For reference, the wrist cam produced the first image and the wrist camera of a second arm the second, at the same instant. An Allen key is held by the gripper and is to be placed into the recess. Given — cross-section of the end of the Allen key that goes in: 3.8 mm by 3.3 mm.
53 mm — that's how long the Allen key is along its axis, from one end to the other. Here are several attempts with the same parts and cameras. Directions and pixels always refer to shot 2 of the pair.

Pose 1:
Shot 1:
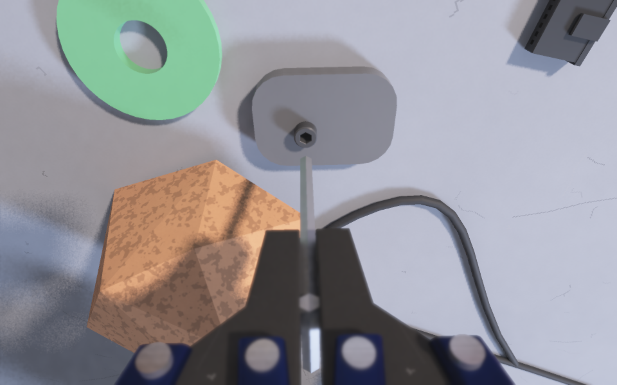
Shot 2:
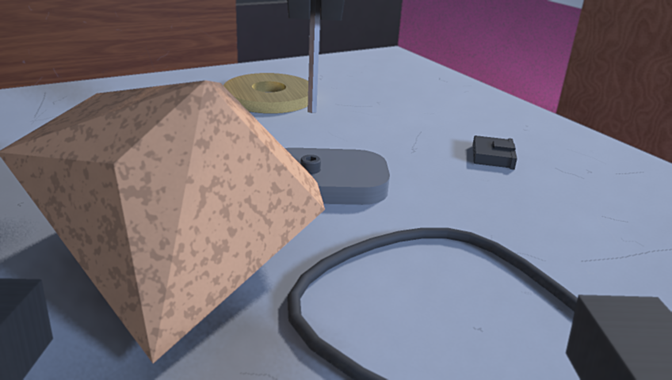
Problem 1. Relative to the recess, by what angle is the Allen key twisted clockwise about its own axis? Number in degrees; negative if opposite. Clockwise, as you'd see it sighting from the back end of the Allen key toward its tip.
0.0
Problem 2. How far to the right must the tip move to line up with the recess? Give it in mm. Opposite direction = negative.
+0.1
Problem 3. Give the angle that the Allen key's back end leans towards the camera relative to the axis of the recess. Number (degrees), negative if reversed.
0.0
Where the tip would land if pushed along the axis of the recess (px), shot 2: (310, 156)

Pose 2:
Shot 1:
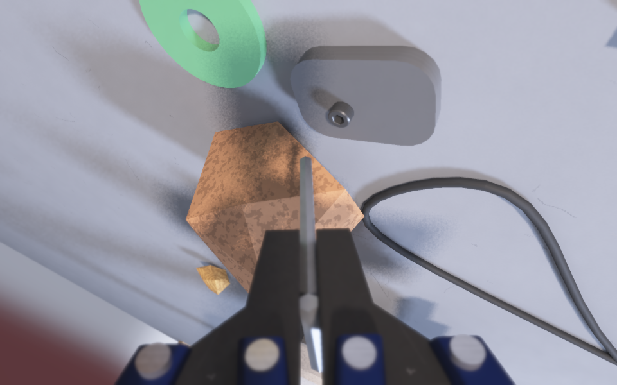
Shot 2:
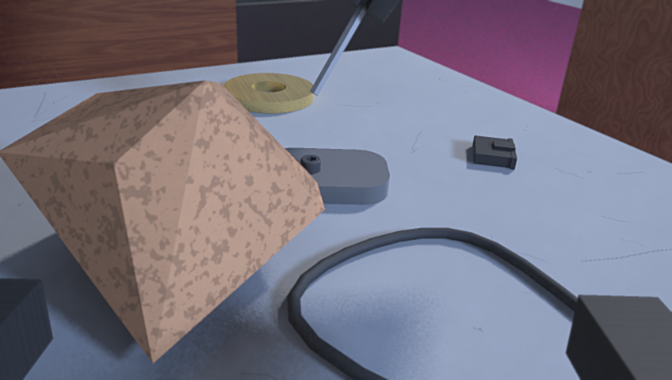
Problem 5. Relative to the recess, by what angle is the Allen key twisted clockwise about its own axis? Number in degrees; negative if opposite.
+5.2
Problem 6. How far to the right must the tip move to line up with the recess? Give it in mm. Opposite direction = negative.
-0.2
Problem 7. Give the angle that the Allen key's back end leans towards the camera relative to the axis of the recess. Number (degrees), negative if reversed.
-16.2
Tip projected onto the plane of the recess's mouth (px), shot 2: (311, 152)
